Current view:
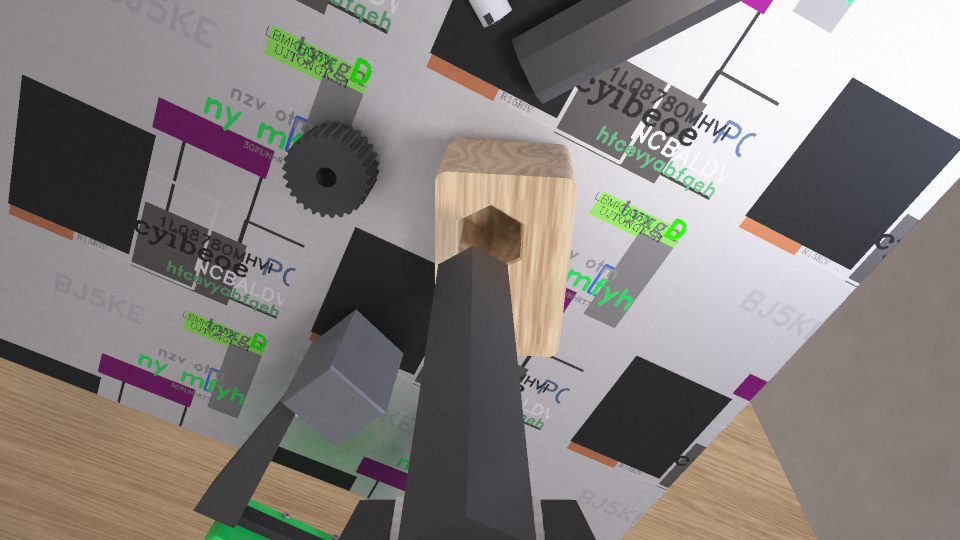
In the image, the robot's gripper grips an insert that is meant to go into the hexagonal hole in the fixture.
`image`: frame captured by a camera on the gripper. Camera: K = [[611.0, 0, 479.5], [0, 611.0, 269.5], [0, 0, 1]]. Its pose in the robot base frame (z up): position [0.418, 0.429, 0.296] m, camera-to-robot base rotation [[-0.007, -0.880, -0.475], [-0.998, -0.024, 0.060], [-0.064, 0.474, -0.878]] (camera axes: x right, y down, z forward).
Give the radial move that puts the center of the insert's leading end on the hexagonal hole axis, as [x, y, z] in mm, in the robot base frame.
[0.1, -4.4, 0.0]

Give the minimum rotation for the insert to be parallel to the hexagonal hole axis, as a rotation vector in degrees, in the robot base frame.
[-4, -3, 0]

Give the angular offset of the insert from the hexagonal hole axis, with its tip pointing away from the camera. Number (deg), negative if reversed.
4

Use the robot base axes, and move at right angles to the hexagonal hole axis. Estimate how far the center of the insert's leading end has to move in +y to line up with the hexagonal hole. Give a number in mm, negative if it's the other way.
-4.4

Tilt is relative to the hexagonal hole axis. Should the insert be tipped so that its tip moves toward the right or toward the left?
Its tip should move toward the right.

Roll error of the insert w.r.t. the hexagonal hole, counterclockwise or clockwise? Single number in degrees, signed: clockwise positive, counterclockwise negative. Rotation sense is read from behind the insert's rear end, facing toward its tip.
-2

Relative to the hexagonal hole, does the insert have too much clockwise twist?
No.

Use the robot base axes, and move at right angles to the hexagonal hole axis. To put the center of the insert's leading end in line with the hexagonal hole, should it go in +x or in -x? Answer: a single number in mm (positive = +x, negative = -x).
0.1

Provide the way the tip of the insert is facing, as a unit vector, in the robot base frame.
[-0.06, 0.07, -1.00]

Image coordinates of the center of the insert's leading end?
x=472, y=282

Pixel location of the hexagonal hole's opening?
x=489, y=240

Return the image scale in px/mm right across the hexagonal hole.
2.2

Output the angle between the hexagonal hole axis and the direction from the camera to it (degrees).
26°

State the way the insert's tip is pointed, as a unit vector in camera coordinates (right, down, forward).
[0.00, -0.42, 0.91]

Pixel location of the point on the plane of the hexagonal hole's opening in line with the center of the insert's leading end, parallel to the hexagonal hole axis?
x=479, y=240
